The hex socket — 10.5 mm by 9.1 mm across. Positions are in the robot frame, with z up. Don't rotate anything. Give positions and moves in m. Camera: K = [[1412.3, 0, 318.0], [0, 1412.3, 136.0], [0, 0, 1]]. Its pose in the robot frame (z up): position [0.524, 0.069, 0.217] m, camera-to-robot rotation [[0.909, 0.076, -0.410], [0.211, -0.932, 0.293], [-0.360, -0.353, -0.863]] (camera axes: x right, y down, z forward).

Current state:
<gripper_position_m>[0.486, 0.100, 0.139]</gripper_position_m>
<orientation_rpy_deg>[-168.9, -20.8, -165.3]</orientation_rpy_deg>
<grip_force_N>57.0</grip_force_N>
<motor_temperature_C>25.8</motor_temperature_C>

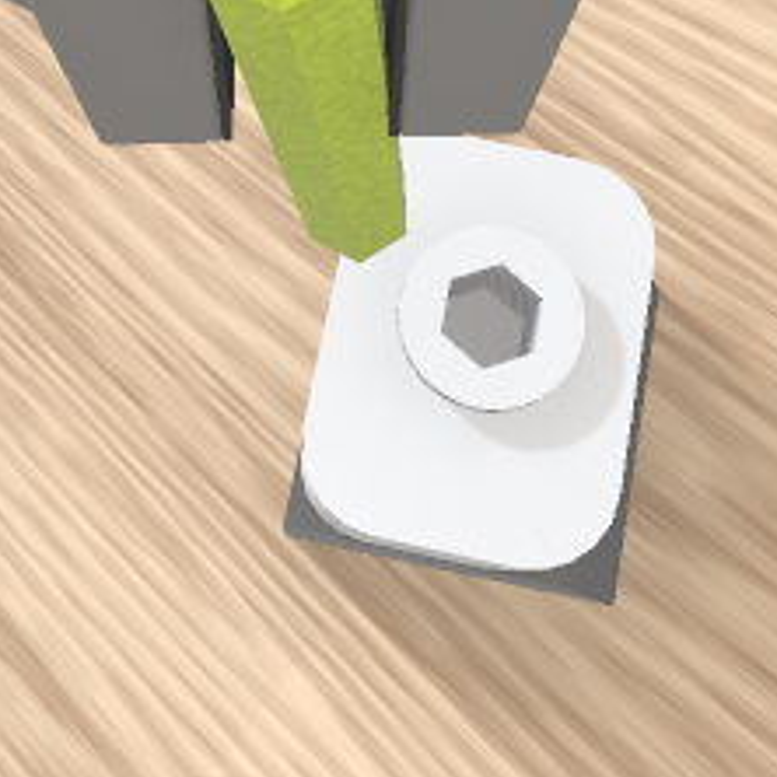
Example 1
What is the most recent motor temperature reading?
25.8 C

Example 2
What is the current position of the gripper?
[0.486, 0.100, 0.139]

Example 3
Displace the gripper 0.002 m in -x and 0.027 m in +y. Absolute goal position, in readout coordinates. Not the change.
[0.484, 0.127, 0.139]
